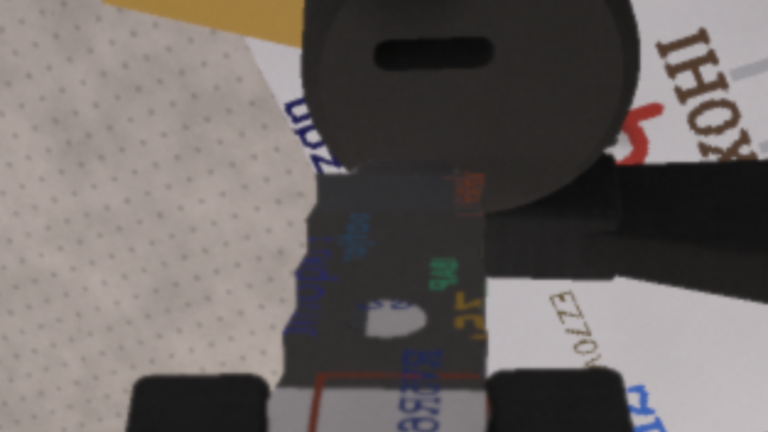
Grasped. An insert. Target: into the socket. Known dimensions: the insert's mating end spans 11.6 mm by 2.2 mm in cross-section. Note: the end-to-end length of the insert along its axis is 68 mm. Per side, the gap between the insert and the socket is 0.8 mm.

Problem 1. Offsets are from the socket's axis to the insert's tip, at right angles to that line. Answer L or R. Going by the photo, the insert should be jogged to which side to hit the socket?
R
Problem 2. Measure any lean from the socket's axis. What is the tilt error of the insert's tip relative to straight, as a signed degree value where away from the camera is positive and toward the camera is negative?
+9.4°
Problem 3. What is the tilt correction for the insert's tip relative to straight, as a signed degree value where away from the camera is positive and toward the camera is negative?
-9.4°
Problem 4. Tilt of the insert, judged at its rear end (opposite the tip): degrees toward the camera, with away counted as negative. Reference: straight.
9.4°
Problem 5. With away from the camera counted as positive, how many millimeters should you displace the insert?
-7.9 mm
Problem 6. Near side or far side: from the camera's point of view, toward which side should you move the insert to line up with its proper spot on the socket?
Near side
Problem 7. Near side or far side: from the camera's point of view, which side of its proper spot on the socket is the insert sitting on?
Far side
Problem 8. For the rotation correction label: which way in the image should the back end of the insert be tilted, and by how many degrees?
Right, 2.7°
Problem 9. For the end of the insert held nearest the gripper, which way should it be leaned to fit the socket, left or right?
right
